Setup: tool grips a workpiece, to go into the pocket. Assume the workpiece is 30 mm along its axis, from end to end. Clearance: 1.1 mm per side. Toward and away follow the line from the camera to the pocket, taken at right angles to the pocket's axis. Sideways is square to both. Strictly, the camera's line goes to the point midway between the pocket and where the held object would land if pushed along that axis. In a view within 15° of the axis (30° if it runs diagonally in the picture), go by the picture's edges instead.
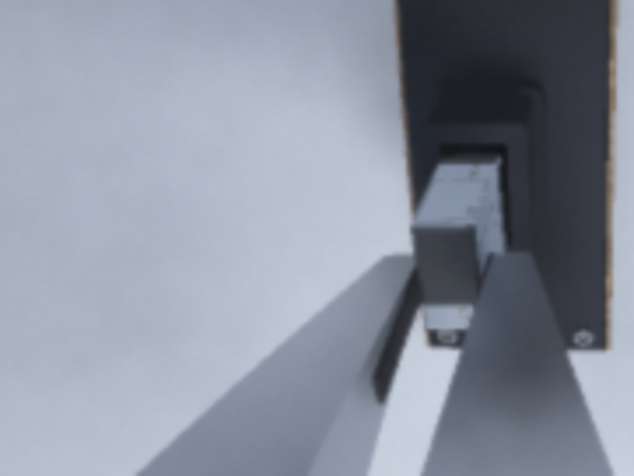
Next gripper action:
It's lined up and straight, so guide it straight in.

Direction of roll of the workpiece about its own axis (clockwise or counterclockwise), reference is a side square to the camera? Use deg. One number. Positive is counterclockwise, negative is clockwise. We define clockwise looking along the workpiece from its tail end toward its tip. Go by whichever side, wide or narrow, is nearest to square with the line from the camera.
23
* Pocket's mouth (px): (476, 195)
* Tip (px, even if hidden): (475, 201)
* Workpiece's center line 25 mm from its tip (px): (453, 267)
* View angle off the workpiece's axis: 27°
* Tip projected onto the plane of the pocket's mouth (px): (476, 199)
